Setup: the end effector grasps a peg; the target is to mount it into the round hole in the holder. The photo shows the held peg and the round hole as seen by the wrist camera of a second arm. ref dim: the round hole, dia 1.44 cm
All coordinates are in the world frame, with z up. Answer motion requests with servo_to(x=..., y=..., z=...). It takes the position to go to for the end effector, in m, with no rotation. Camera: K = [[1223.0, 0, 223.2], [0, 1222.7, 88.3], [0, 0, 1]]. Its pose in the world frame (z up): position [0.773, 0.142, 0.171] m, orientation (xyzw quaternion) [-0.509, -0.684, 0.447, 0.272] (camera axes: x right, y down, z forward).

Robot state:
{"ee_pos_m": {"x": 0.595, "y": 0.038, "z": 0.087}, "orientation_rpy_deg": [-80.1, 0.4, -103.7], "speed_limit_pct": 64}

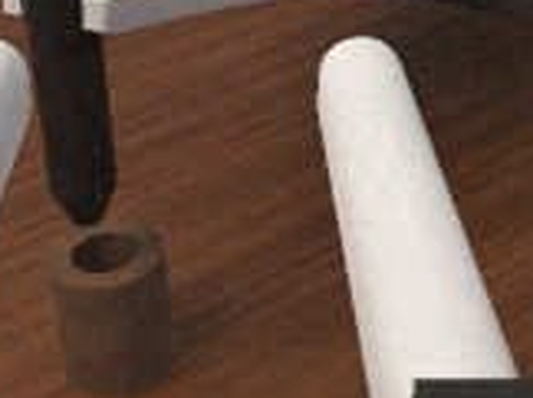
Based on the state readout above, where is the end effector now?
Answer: {"x": 0.595, "y": 0.038, "z": 0.087}

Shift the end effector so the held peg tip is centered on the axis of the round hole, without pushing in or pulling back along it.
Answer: servo_to(x=0.589, y=0.037, z=0.087)

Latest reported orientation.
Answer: [-80.1, 0.4, -103.7]
